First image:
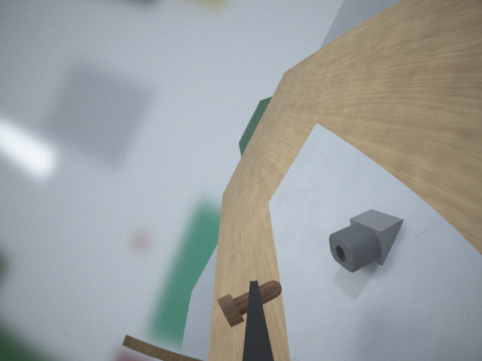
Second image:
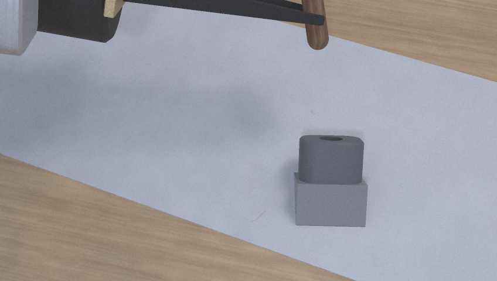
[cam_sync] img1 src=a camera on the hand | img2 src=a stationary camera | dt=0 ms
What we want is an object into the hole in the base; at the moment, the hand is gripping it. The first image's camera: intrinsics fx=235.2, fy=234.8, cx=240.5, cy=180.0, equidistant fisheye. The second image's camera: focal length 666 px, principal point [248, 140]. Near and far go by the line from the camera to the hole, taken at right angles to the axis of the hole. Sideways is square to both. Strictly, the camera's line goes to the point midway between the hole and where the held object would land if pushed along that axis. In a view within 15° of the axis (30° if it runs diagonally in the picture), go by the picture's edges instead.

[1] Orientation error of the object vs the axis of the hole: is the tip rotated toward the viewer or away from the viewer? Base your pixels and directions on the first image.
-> Away

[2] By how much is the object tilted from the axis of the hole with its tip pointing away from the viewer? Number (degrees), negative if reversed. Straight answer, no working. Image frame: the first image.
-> 6

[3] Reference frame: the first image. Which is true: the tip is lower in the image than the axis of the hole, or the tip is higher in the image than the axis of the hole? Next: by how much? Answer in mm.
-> 4.9 mm lower

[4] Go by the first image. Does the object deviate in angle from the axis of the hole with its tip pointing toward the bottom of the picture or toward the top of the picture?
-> Up

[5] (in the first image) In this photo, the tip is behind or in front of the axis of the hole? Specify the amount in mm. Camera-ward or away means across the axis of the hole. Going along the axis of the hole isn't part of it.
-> 9.1 mm in front

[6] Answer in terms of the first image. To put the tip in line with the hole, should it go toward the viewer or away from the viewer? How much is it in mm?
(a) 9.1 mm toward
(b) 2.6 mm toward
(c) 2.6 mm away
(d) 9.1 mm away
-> d

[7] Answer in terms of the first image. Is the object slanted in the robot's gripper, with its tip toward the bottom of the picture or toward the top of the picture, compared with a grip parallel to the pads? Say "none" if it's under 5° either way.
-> Up

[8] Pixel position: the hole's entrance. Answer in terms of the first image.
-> [340, 253]

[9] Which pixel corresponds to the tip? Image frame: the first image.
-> [280, 284]

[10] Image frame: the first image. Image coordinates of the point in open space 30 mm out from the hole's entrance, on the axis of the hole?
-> [308, 267]

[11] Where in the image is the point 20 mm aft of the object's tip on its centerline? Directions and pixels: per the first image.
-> [256, 297]

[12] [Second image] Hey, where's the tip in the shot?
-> [319, 49]

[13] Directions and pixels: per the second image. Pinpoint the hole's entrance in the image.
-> [331, 138]

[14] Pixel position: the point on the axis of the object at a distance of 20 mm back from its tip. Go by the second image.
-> [315, 18]

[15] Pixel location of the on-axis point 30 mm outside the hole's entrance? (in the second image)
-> [333, 92]

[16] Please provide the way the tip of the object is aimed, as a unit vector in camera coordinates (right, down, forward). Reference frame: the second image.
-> [0.15, 0.98, 0.11]

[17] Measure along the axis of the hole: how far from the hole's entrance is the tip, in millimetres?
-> 57.0 mm

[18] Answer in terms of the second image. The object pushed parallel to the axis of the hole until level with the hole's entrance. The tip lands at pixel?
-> [315, 138]

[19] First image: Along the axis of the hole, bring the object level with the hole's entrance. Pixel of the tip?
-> [346, 257]
